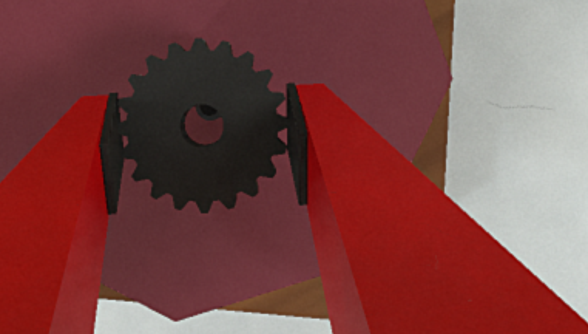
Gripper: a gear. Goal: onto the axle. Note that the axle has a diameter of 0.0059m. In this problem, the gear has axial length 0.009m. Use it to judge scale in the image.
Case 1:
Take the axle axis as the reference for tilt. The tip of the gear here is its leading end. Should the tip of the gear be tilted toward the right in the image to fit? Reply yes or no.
yes

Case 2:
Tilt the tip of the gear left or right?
Right

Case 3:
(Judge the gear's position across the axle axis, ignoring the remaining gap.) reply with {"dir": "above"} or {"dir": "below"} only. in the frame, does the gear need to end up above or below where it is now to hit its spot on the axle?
{"dir": "above"}

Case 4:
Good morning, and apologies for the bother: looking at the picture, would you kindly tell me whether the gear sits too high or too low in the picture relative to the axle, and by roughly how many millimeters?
Too low, by 3 mm

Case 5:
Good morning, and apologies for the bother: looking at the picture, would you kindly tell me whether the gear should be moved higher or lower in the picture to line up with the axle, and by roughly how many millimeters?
Higher, by 3 mm
